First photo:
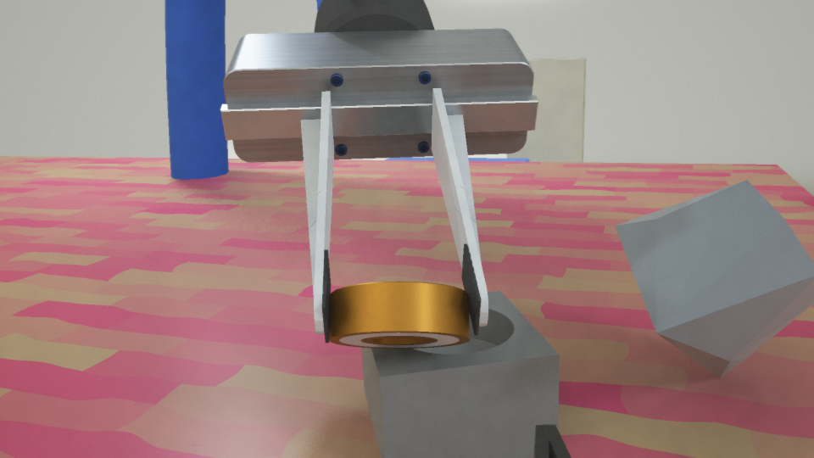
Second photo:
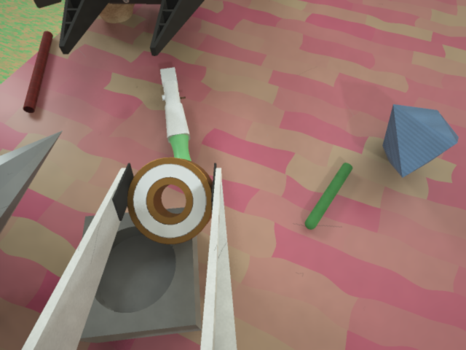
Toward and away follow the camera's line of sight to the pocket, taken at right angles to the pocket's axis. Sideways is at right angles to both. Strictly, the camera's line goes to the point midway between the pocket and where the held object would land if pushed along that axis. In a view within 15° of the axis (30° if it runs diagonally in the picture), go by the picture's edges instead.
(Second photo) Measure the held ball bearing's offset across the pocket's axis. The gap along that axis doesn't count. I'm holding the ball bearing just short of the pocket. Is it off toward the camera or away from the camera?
It's off away from the camera.

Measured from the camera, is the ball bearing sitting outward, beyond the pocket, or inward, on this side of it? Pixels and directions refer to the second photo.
Outward

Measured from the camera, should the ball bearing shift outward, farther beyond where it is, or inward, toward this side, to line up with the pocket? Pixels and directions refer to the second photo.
Inward

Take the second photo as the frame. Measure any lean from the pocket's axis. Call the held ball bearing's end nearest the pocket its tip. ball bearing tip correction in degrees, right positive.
-21

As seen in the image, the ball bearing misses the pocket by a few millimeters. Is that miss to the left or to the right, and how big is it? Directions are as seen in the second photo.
To the right, 31.3 mm

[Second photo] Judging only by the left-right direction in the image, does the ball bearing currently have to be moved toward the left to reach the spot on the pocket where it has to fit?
Yes

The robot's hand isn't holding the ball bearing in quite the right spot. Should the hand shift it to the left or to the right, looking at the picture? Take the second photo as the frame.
It should shift it to the left.

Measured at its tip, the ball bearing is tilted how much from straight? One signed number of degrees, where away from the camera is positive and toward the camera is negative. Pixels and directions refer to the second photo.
+25°

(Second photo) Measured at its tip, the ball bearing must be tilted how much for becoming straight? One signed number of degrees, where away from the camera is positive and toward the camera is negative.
-25°

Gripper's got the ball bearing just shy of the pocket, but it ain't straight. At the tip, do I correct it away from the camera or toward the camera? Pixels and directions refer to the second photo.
Toward
